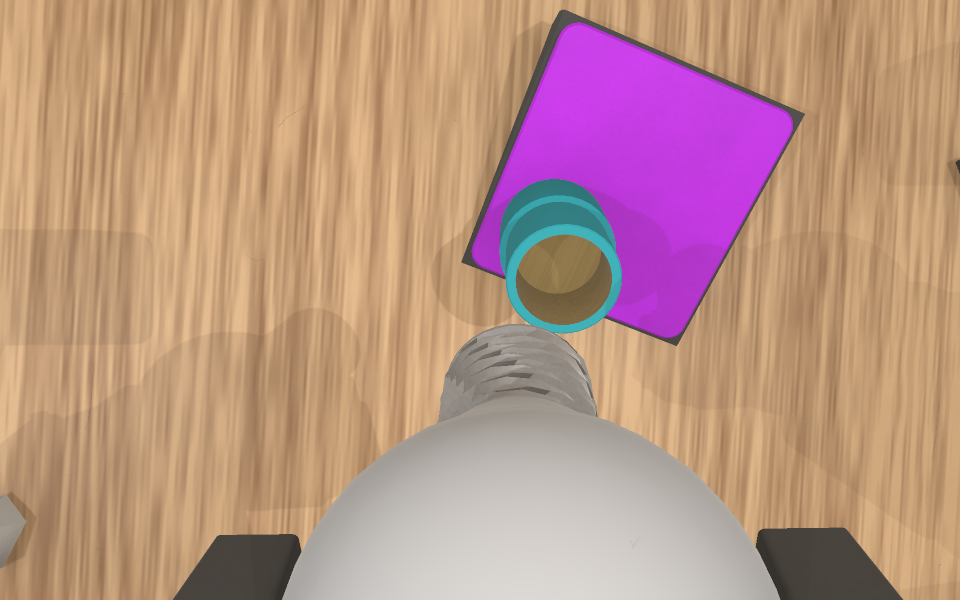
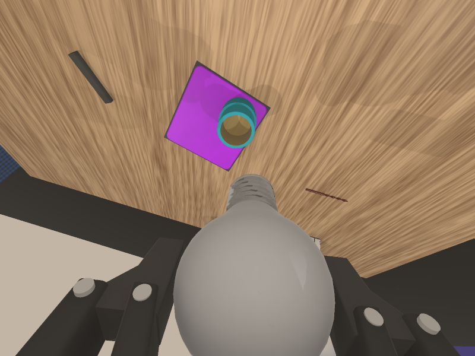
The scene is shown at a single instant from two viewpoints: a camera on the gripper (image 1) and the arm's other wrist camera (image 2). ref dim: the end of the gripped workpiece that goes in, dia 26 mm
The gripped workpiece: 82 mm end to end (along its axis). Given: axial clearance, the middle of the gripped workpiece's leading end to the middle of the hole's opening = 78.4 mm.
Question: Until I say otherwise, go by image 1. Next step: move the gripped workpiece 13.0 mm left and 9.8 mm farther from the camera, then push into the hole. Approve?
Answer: Not yet. That move goes the wrong way. Shift the gripped workpiece 13.0 mm right and 9.8 mm farther from the camera. Then slide it straight in.
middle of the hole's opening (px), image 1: (563, 280)
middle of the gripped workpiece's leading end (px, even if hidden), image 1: (516, 386)
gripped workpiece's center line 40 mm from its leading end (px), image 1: (523, 544)
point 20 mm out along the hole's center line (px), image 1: (569, 306)
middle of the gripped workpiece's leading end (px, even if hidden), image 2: (251, 192)
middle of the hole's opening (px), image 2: (235, 130)
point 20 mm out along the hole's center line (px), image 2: (234, 139)
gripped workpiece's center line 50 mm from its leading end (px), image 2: (251, 267)
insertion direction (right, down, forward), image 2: [0.05, -0.51, 0.86]
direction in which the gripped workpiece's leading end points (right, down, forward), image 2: [0.05, -0.49, 0.87]
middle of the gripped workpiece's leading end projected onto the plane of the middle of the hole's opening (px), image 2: (250, 142)
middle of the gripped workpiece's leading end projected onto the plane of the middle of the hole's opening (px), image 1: (513, 253)
